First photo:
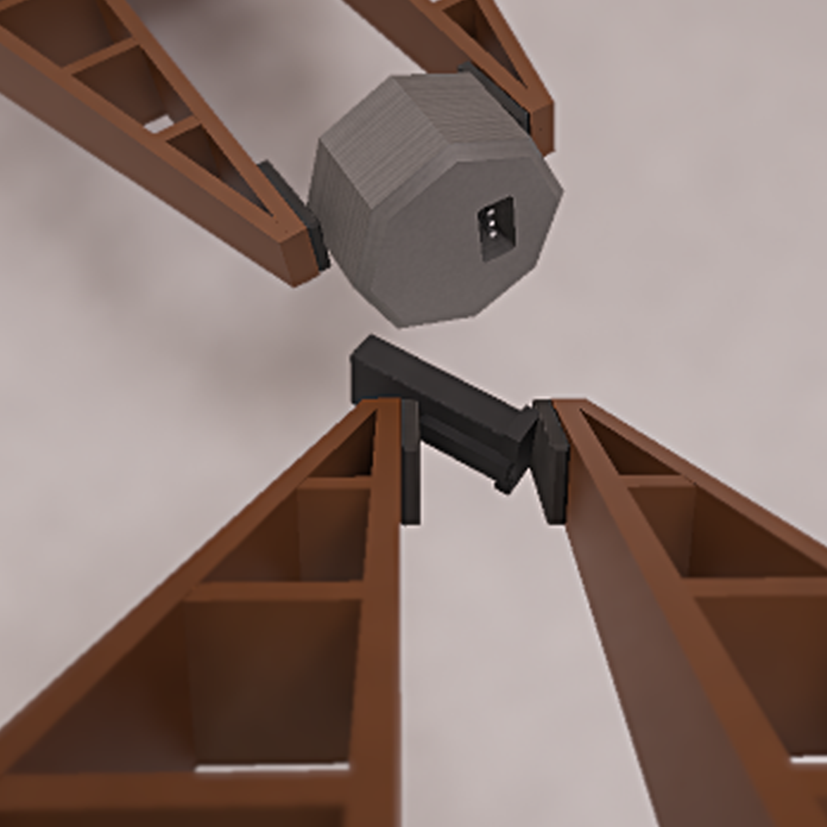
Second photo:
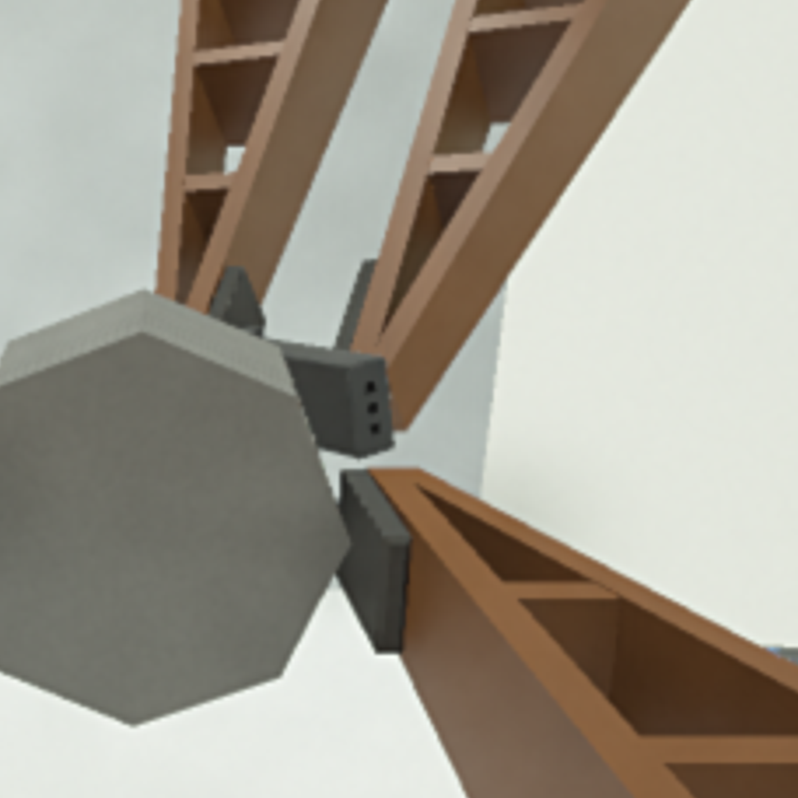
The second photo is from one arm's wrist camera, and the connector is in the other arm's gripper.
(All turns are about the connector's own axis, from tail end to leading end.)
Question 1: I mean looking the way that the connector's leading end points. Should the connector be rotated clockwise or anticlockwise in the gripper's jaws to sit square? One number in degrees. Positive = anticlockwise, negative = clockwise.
3.4

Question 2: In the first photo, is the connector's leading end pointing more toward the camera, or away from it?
Away
